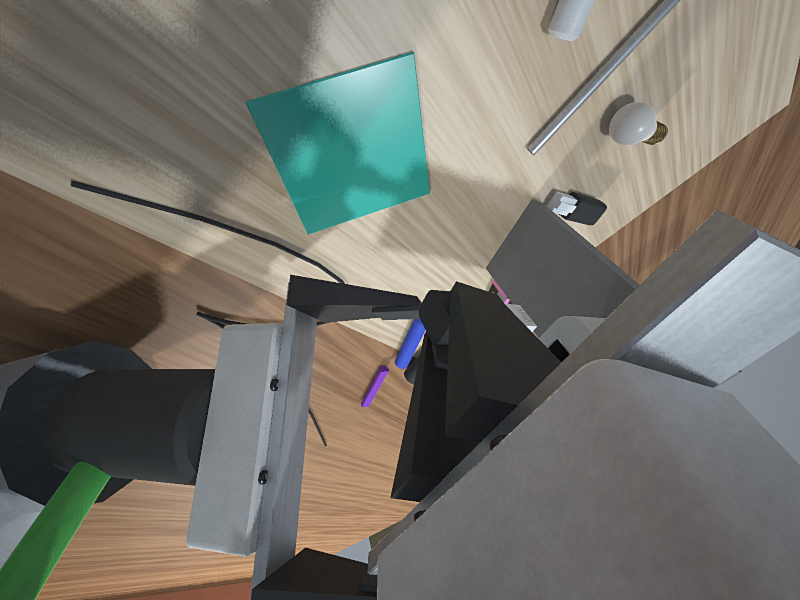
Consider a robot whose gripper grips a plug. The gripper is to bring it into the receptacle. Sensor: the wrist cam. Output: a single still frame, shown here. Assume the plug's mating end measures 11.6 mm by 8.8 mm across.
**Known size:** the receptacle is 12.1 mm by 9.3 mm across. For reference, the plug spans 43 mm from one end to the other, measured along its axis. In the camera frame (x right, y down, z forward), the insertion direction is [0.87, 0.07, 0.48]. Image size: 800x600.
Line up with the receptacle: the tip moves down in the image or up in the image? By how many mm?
13.3 mm down

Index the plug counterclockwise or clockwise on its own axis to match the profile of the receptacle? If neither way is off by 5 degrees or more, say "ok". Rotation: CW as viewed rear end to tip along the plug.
ok

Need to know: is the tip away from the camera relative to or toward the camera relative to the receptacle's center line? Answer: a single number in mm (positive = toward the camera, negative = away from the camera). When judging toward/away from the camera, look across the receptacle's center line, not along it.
-9.4

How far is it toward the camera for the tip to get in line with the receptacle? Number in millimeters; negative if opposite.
+9.4
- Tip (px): (523, 321)
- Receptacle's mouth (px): (561, 357)
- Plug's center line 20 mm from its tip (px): (484, 319)
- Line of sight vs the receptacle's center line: 36 degrees
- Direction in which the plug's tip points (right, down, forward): [0.87, 0.07, 0.48]
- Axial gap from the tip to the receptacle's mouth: 8.9 mm
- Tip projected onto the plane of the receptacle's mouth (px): (539, 322)
